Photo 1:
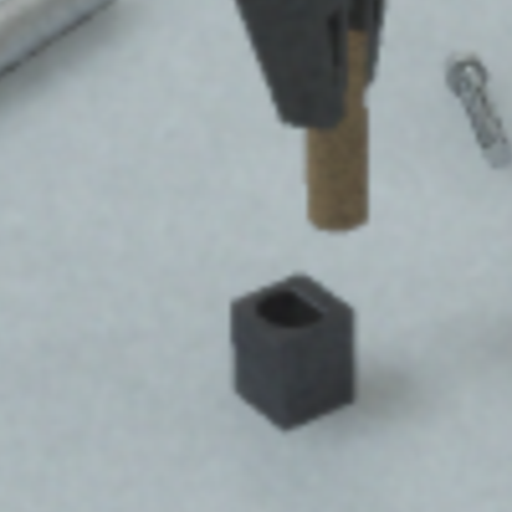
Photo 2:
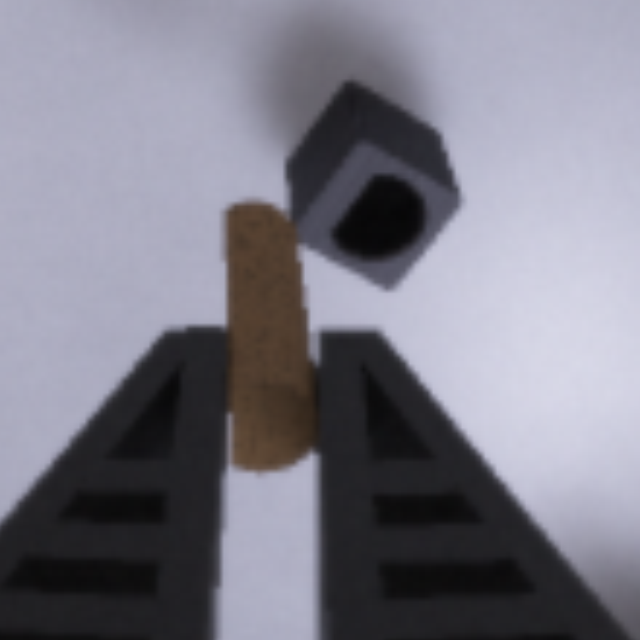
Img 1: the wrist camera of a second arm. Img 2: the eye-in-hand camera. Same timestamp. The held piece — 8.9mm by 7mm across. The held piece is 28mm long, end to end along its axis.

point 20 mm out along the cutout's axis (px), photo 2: (399, 329)
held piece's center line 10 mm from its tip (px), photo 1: (336, 155)
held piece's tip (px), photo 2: (251, 241)
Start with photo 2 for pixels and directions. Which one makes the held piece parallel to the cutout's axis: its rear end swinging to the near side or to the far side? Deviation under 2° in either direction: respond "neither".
neither
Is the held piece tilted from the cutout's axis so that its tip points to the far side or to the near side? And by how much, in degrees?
near side, 1°
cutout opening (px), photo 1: (292, 306)
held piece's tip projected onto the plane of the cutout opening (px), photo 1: (339, 262)
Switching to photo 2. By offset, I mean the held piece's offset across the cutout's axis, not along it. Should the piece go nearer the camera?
No
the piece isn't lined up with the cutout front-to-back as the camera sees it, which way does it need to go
back, away from the camera
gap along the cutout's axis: 7.9 mm
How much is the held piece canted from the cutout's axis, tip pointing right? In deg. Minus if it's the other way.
-1
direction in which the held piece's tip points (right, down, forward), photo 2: [0.03, -0.37, 0.93]
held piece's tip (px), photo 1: (338, 216)
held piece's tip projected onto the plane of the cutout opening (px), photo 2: (250, 201)
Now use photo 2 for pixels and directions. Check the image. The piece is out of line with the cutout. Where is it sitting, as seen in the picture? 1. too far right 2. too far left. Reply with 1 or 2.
2
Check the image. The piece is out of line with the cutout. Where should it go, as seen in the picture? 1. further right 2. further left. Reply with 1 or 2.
1
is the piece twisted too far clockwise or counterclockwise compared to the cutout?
counterclockwise
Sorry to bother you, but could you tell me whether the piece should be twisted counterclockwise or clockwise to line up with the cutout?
Clockwise
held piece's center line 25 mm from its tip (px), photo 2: (261, 402)
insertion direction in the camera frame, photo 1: [0.03, 0.76, 0.64]
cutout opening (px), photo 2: (377, 218)
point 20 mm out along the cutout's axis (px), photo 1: (288, 183)
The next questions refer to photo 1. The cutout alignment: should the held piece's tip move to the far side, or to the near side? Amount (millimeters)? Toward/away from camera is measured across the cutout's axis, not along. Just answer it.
near side, 11.2 mm
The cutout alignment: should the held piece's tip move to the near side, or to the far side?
near side
